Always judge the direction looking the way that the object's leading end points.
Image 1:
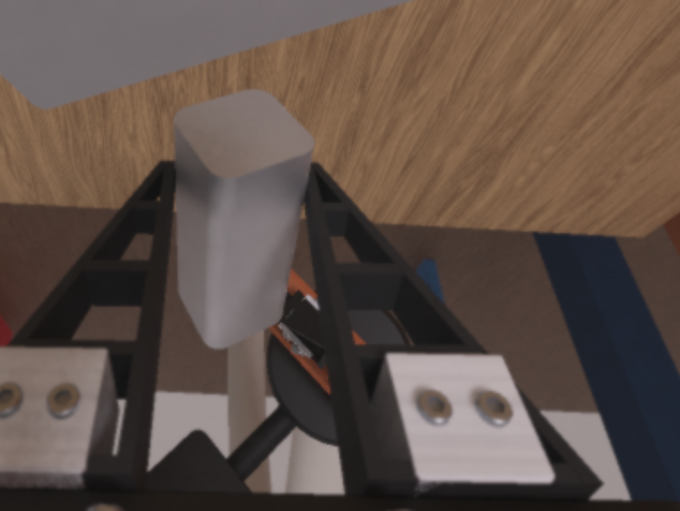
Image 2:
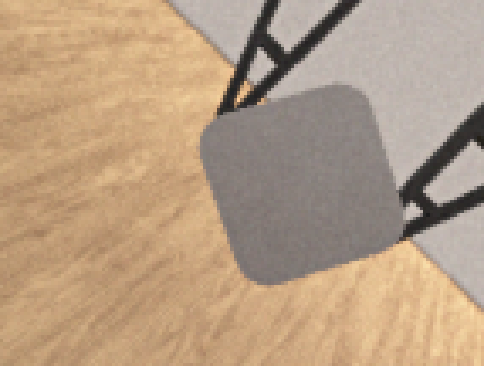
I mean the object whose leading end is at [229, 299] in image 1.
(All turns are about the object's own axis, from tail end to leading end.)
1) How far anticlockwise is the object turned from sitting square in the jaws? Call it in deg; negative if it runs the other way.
28

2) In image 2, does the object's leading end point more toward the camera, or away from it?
toward
